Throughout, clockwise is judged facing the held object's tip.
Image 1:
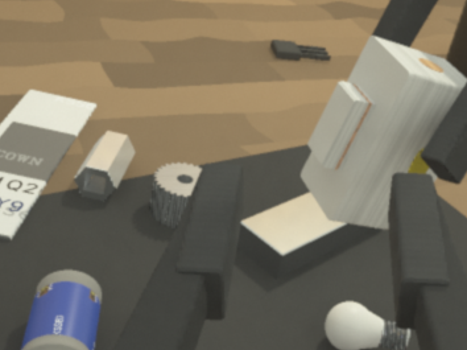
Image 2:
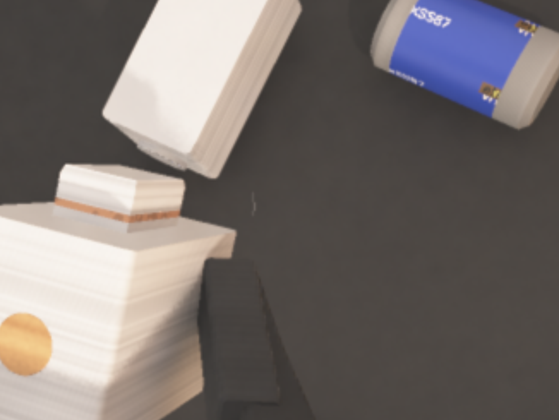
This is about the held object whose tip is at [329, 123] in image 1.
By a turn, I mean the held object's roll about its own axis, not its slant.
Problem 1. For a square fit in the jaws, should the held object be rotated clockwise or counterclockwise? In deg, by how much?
counterclockwise, 23 degrees
